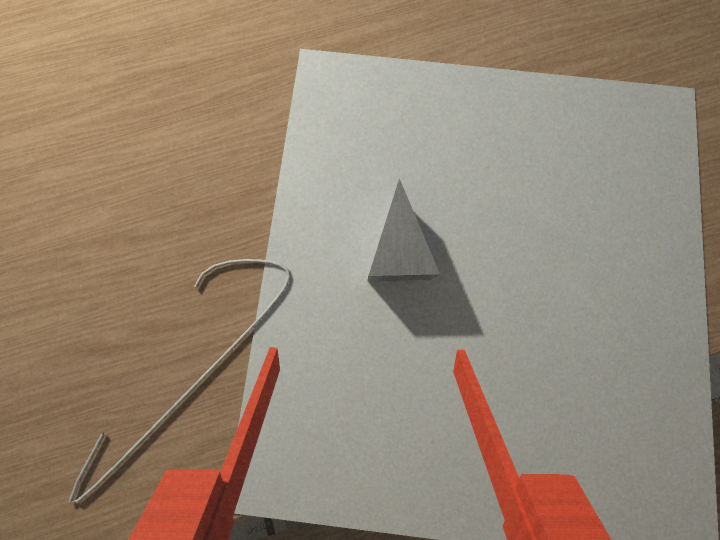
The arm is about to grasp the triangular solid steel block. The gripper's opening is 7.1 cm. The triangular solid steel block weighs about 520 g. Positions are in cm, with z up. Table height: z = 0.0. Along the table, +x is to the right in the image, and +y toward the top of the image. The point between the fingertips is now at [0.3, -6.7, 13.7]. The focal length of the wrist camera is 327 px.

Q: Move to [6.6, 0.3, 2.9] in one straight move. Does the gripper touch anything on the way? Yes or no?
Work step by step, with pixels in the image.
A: Path of the gripper's tip: [366, 358] to [445, 248]
Height above the table: 13.7 cm to 2.9 cm
After 13.6 cm, a finger hits the triangular solid steel block at [394, 257].
Answer: Yes
